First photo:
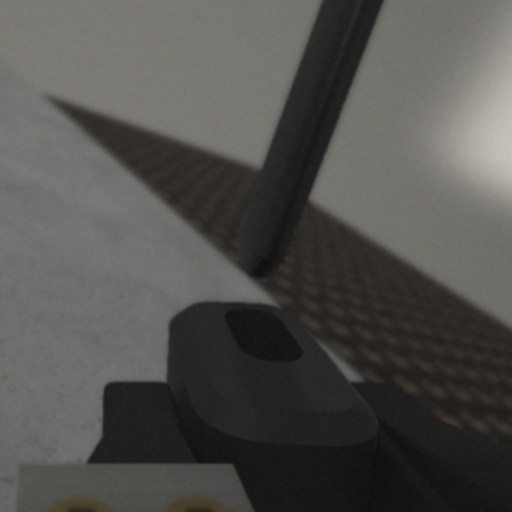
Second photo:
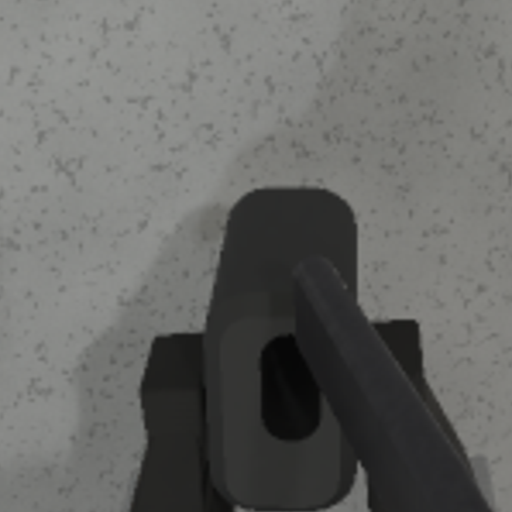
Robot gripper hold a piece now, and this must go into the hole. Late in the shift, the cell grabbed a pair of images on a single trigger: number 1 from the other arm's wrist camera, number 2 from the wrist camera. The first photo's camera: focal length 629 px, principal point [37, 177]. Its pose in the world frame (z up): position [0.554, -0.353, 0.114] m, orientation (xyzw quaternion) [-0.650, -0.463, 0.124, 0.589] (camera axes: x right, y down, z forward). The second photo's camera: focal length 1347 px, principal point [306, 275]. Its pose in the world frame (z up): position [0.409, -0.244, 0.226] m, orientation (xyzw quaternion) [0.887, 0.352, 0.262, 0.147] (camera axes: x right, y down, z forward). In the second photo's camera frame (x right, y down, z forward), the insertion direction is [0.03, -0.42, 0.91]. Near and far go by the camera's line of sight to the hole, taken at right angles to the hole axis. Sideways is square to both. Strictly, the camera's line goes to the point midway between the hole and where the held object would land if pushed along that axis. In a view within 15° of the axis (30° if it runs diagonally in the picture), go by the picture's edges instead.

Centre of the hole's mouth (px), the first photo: [261, 332]
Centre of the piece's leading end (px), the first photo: [251, 269]
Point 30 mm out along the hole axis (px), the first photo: [278, 117]
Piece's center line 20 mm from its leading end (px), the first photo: [294, 153]
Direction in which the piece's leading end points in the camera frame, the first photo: [-0.27, 0.94, 0.20]
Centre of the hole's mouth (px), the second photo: [290, 388]
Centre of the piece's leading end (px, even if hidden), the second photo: [307, 293]
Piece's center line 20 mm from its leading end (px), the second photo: [349, 364]
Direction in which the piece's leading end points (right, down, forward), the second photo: [-0.24, -0.39, 0.89]
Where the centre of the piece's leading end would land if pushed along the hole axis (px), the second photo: [307, 281]
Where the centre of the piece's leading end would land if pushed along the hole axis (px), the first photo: [250, 289]
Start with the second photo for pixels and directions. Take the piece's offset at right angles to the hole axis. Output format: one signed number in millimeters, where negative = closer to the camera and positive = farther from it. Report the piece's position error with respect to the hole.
-16.1
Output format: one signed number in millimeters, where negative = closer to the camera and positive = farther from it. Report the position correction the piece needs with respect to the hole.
16.1
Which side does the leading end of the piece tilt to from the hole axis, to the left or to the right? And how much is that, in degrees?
15° left
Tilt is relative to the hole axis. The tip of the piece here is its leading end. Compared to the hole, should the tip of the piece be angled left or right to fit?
Right.
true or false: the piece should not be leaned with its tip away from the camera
true
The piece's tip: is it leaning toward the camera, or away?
away
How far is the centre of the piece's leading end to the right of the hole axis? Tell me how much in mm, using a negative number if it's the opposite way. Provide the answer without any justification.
+1.2
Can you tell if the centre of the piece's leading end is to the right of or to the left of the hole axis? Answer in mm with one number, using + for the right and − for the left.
+1.2
